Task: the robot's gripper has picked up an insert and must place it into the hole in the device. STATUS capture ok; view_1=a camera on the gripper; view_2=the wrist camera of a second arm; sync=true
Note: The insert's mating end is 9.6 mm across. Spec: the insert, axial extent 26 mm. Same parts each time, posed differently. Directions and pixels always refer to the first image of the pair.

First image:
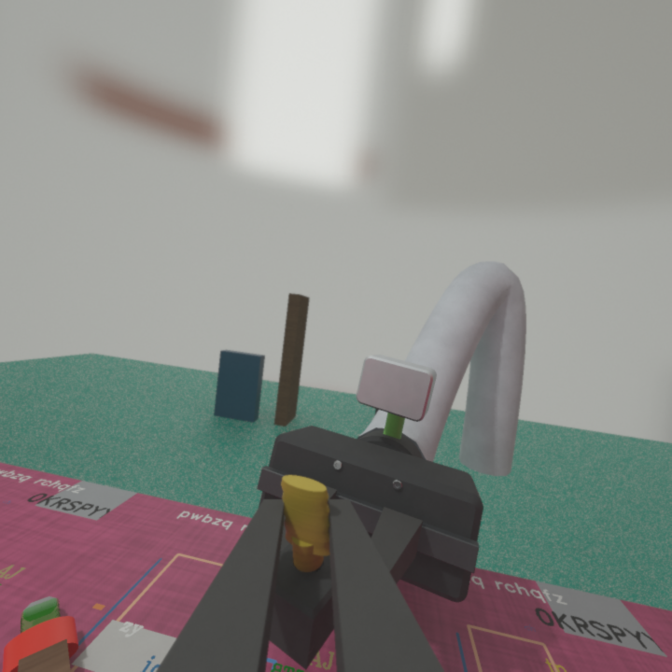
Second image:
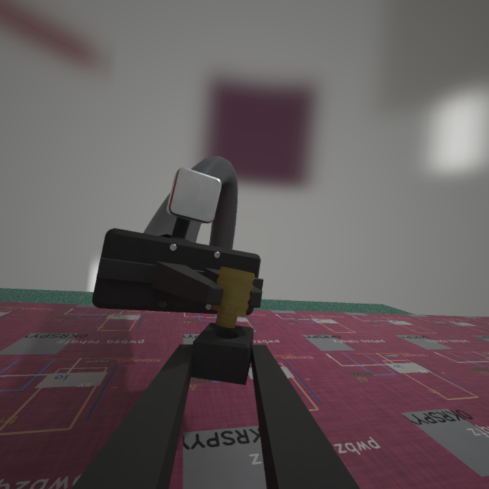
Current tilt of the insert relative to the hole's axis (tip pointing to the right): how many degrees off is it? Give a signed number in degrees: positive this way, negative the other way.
11
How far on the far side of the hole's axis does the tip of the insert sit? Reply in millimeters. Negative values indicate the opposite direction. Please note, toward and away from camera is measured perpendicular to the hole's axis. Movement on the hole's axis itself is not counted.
-3.6
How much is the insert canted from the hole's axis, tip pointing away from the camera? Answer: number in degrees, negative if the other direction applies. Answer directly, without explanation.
4

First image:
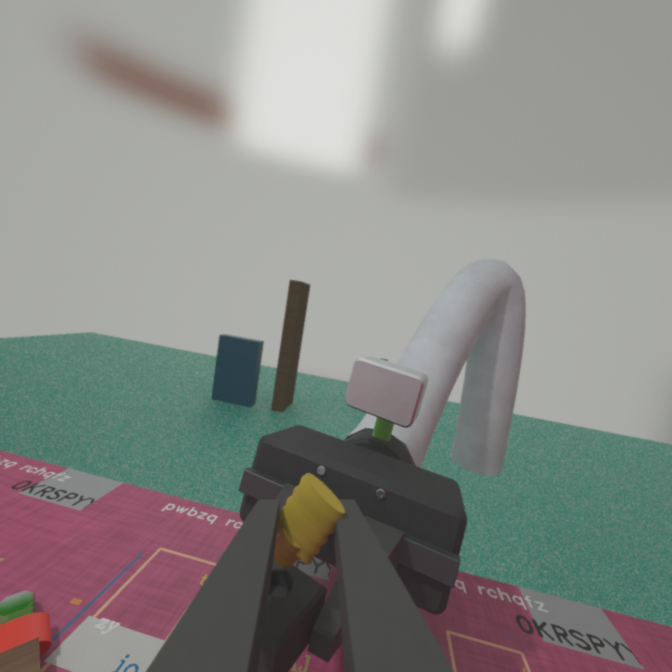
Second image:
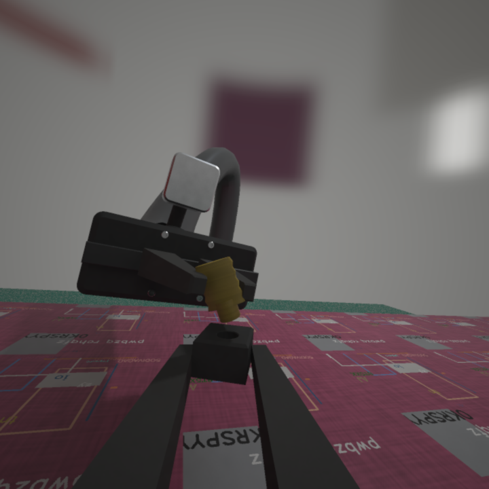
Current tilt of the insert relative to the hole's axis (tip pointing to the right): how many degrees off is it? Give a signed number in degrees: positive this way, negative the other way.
-21
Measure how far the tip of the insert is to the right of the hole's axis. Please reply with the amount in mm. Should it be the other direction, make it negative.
0.1
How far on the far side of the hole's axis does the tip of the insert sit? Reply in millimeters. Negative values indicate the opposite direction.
2.3
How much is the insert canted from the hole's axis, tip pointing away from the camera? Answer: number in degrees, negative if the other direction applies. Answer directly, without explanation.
7

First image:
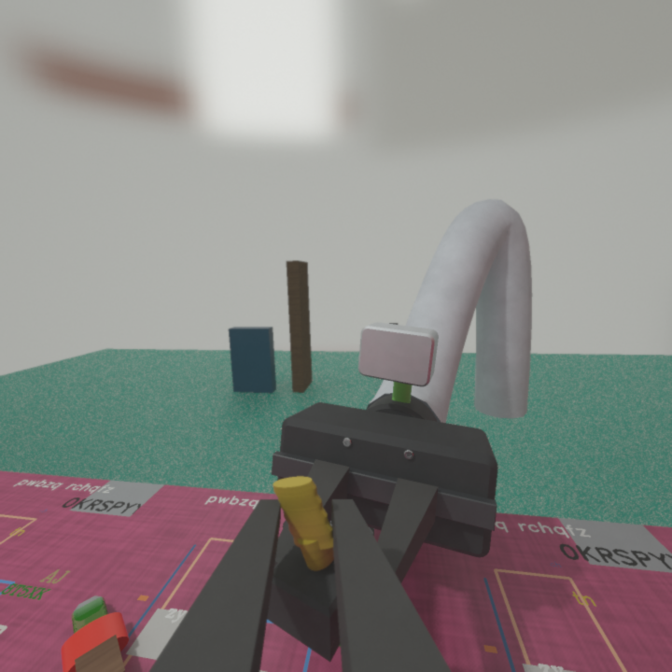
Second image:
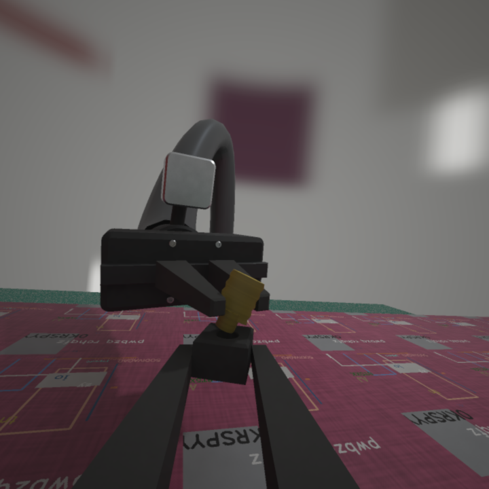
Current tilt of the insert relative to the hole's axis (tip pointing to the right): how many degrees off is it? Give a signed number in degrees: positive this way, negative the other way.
20
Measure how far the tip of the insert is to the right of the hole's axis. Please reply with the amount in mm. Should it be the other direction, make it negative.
0.2
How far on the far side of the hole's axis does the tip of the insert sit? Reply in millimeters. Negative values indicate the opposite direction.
-3.7
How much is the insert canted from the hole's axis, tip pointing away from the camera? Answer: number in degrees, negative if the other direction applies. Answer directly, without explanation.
-9

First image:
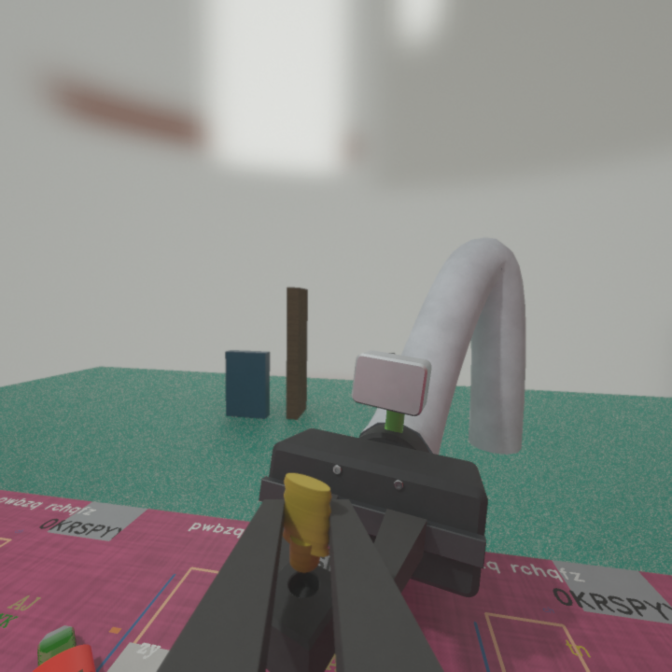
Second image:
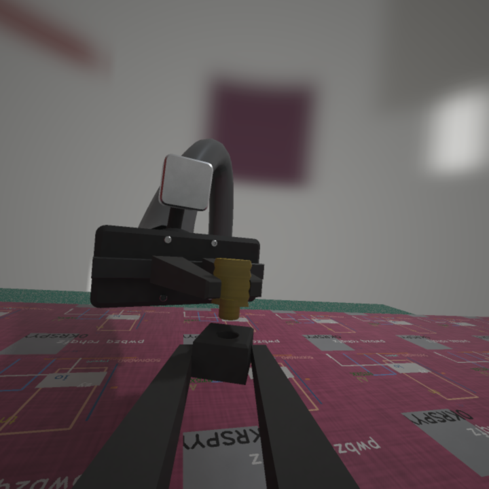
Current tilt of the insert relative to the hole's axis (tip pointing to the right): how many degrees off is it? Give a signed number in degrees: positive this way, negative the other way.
0
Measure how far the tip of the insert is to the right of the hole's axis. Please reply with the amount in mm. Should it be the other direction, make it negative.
0.0
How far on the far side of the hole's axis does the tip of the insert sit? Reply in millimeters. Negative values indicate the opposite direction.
0.0
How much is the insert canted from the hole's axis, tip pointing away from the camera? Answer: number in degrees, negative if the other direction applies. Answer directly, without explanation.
0
